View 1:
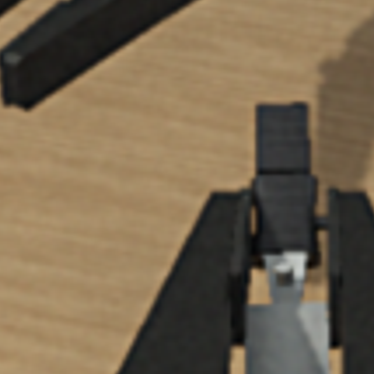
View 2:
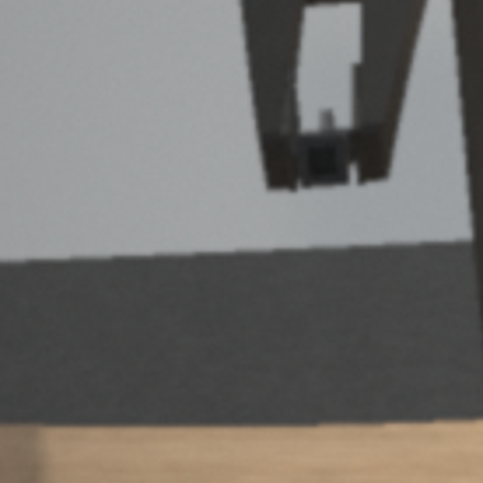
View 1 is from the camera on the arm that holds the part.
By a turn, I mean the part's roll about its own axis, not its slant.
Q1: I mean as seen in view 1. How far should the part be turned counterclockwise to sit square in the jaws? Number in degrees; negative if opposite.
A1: -1.1
